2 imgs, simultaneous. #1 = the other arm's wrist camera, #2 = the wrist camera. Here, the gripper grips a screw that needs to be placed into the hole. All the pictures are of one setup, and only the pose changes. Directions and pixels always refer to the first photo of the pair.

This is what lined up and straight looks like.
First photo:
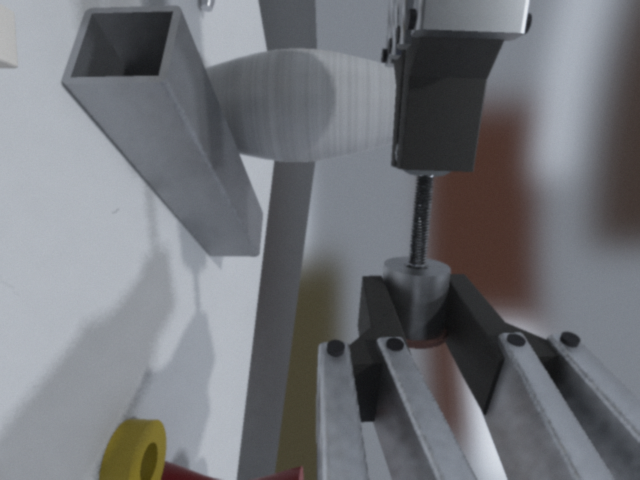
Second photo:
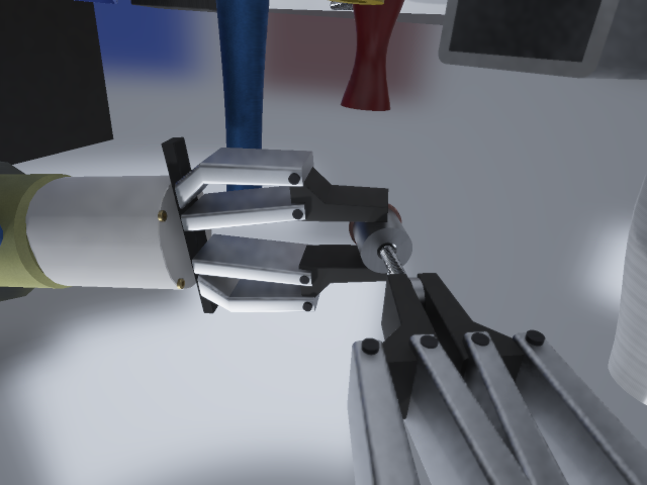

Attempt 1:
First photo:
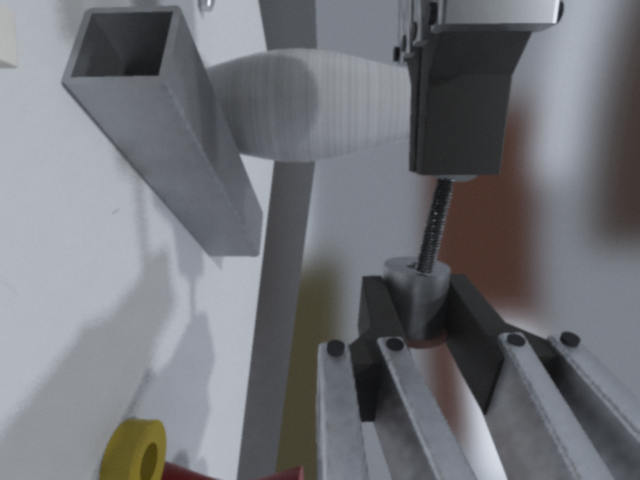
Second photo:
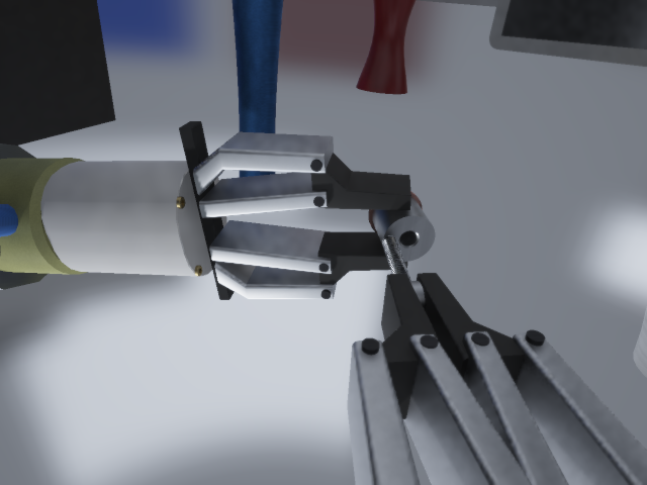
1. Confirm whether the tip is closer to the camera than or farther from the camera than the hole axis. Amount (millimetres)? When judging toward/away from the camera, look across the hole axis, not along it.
8.1 mm closer

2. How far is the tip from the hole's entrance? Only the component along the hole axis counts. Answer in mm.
0.5 mm

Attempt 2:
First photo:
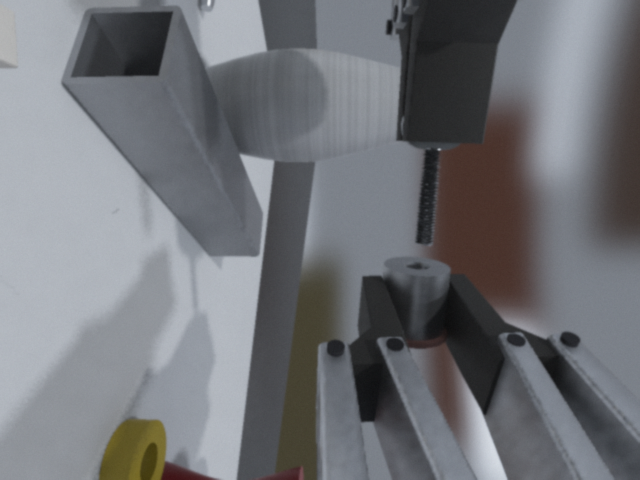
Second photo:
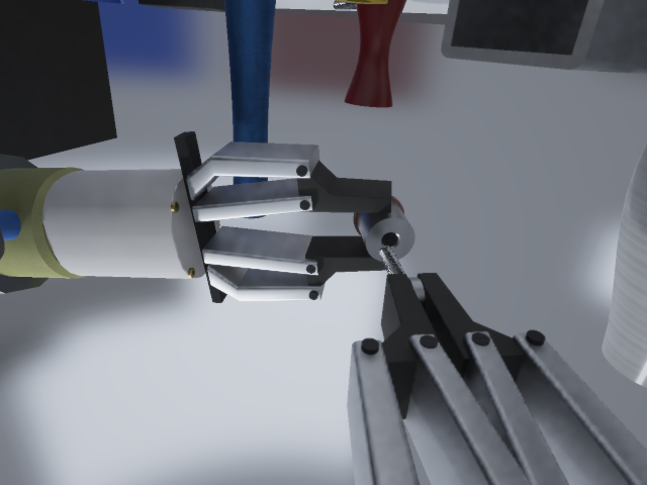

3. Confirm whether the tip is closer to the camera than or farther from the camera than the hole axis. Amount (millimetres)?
3.7 mm closer

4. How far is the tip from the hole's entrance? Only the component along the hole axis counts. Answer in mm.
8.5 mm

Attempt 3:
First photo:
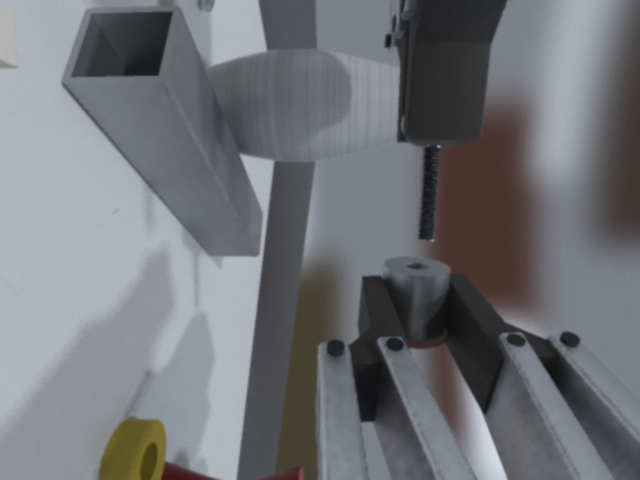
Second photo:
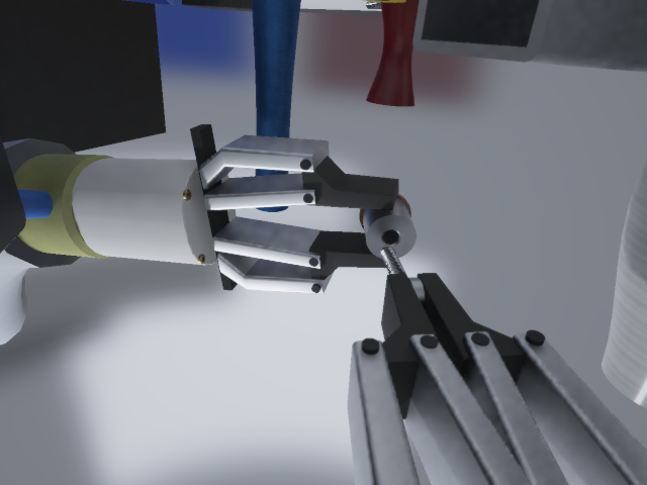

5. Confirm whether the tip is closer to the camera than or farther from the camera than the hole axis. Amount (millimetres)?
2.1 mm closer

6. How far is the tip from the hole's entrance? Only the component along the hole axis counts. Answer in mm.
9.4 mm
